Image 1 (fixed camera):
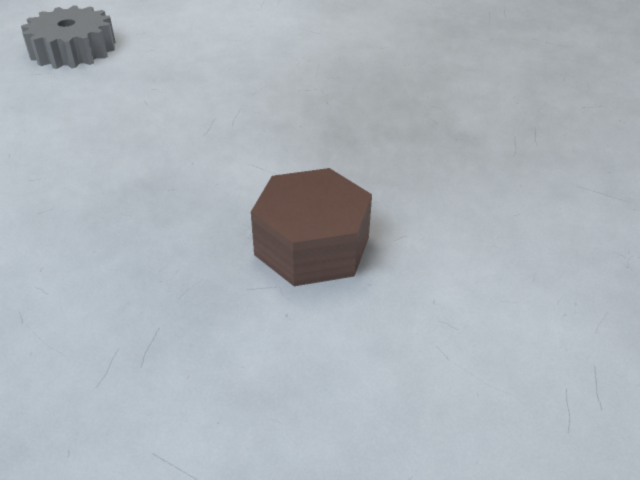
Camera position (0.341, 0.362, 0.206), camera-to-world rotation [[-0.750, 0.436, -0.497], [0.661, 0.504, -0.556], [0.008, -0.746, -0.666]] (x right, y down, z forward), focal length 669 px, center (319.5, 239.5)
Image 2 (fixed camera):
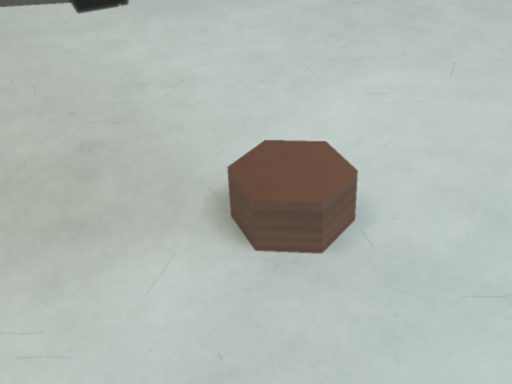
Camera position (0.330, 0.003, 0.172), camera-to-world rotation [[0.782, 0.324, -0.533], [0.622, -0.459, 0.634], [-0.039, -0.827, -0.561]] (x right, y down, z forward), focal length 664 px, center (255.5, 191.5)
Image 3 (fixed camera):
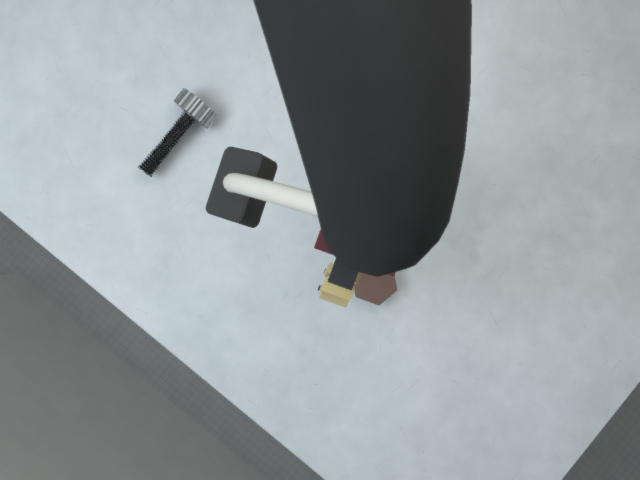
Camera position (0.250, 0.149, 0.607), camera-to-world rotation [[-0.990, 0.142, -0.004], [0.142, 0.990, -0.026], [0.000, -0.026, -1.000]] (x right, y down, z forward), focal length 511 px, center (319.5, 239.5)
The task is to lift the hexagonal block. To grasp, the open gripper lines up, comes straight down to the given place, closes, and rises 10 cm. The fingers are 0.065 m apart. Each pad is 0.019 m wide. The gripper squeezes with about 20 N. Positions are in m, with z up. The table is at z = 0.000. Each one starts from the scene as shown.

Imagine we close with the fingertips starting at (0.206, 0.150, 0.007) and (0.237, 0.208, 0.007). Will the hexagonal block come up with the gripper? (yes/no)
no

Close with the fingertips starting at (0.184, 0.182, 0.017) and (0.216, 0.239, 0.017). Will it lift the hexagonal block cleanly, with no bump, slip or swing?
No

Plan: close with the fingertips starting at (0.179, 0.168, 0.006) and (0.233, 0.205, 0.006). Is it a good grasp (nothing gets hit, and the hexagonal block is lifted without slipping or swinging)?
No.

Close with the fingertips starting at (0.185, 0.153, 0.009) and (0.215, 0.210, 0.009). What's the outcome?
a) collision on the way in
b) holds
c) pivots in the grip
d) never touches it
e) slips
b

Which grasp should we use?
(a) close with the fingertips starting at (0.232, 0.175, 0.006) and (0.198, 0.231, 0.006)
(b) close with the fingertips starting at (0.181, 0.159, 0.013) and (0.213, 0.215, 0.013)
(b)

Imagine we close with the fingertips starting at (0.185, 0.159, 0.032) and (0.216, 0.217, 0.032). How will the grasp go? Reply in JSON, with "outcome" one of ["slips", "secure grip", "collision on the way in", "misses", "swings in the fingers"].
{"outcome": "misses"}

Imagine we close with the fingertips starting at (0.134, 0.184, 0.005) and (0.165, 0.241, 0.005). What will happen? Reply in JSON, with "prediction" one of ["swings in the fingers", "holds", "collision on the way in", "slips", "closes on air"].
{"prediction": "closes on air"}

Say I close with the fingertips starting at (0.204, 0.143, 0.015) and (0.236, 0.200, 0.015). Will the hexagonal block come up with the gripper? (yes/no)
no

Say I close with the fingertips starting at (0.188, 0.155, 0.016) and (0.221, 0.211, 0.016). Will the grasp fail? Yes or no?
No

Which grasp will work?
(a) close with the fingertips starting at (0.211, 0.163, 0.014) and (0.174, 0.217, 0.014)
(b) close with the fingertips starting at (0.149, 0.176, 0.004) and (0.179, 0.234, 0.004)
(a)

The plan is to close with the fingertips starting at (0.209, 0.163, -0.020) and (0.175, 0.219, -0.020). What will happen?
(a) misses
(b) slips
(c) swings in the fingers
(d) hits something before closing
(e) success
d
